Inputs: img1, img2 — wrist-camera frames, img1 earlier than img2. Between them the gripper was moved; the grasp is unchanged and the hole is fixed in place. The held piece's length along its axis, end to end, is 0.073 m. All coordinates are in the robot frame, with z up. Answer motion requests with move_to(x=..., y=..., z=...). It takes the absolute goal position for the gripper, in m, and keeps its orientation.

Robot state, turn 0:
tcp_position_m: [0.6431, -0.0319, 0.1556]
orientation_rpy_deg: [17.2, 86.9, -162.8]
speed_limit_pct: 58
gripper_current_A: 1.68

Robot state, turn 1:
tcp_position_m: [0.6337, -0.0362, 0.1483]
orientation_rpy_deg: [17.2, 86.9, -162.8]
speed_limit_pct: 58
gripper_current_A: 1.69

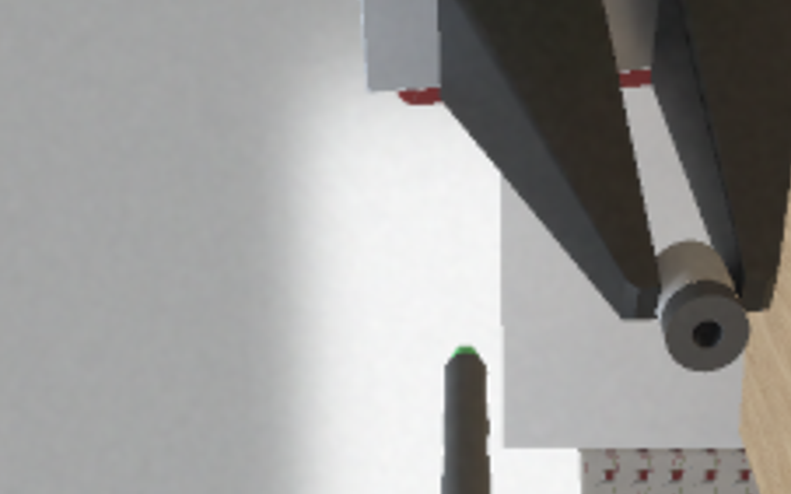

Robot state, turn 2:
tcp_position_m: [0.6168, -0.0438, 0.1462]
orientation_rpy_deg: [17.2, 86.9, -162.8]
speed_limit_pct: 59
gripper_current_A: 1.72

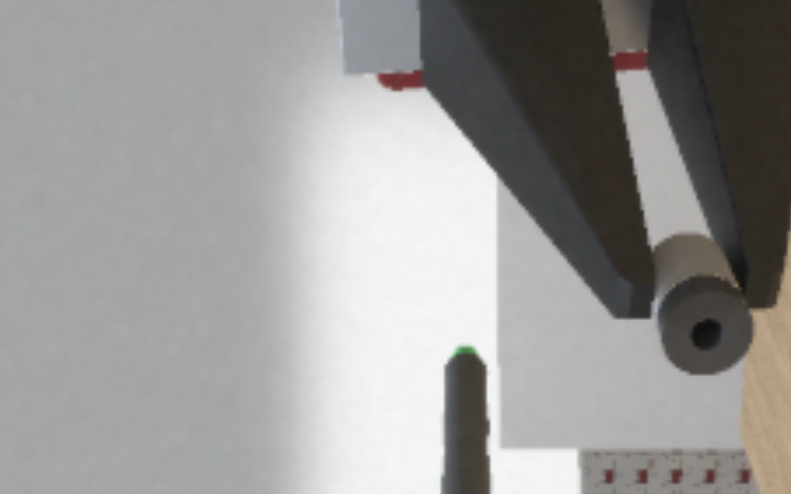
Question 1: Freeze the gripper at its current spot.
move_to(x=0.6168, y=-0.0438, z=0.1462)
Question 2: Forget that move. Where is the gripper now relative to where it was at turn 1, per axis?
[-0.0169, -0.0076, -0.0021]
